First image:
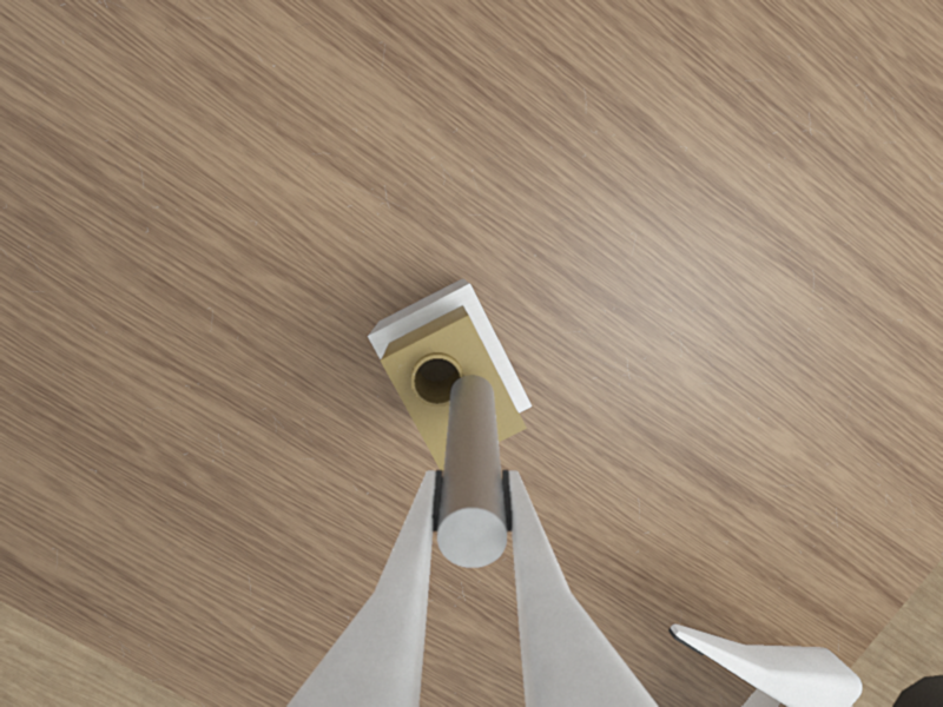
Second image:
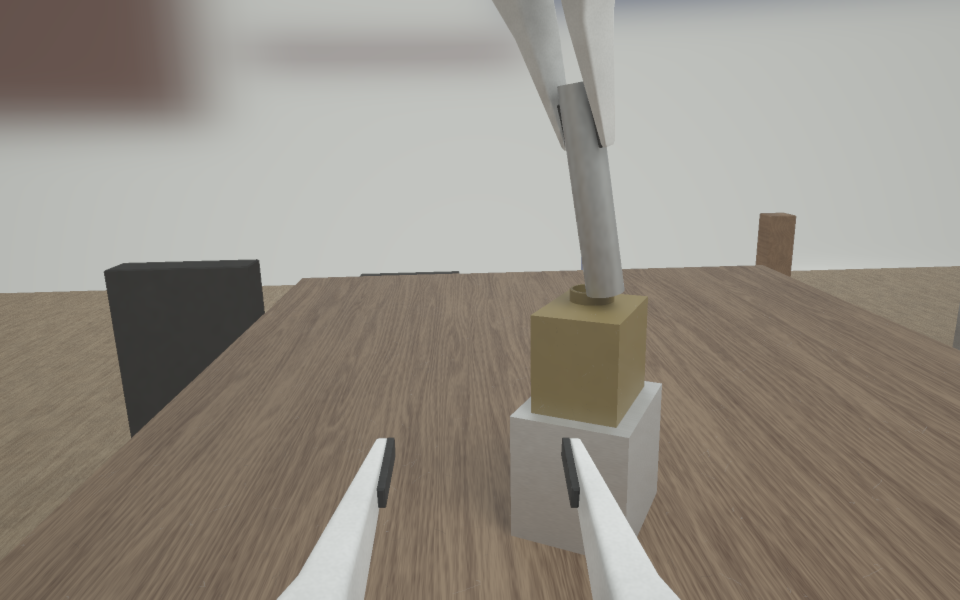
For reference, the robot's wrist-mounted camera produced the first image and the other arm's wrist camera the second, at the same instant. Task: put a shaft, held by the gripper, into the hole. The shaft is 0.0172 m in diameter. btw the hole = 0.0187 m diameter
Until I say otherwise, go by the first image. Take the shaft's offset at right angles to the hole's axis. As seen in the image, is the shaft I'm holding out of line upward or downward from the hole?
downward

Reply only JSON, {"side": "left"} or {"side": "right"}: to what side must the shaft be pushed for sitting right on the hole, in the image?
{"side": "left"}

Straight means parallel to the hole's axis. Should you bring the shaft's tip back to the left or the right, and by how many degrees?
The left, 4°

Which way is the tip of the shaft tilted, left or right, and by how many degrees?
Right, 4 degrees

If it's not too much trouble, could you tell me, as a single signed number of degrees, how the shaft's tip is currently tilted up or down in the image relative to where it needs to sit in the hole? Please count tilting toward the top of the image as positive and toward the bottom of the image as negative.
+8°

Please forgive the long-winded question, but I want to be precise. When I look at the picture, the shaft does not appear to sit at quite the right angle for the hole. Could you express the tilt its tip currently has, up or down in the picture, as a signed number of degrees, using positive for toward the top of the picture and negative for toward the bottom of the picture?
+8°
